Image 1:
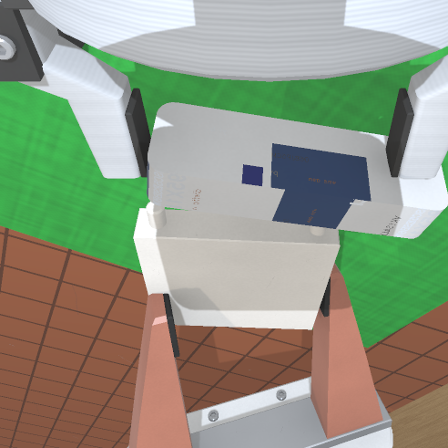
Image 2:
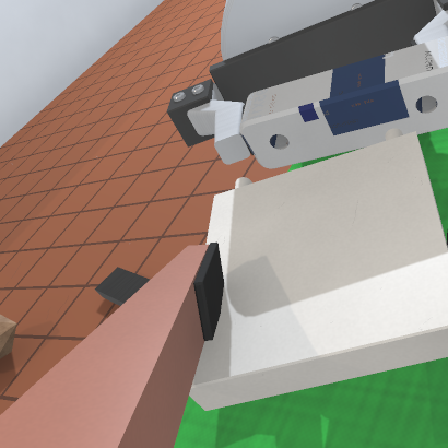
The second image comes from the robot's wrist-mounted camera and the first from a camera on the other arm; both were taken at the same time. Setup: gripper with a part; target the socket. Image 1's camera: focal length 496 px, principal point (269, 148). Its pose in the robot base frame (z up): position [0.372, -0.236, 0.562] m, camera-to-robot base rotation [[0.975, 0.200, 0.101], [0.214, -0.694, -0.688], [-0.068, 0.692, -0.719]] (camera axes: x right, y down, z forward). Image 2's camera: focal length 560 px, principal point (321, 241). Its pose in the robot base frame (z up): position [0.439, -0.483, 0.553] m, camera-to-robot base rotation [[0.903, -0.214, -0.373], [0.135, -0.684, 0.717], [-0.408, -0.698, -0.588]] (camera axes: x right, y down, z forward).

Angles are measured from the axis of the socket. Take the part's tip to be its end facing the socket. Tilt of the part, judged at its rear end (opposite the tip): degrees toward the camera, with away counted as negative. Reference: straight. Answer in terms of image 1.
2°
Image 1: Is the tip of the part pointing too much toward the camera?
No
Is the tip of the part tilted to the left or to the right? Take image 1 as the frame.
The tip is tilted to the left.
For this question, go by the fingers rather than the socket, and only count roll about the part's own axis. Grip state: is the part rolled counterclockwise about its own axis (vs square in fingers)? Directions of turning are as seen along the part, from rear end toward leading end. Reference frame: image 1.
yes
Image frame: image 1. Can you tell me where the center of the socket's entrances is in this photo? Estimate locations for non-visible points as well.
(282, 191)
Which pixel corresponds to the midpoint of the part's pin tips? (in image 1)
(239, 209)
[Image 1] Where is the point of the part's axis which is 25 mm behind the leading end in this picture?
(237, 253)
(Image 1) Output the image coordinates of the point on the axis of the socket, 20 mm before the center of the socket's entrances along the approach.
(267, 226)
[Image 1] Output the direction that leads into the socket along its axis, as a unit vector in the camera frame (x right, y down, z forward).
[0.20, -0.60, -0.78]
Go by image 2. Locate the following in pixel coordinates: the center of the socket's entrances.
(349, 124)
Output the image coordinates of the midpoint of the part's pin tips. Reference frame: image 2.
(316, 159)
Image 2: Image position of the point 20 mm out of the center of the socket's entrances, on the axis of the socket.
(346, 169)
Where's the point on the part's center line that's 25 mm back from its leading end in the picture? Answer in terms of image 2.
(318, 215)
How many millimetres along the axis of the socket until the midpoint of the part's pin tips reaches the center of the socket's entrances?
13 mm
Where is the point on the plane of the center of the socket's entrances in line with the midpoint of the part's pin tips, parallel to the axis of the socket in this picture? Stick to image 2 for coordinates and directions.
(319, 131)
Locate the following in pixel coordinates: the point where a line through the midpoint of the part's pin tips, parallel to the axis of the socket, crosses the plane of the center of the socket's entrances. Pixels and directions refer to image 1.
(246, 185)
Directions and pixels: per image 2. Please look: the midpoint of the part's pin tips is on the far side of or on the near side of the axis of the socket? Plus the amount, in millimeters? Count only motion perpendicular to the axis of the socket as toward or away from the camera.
4 mm to the far side
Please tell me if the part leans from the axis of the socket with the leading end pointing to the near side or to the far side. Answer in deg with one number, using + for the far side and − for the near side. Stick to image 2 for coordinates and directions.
7
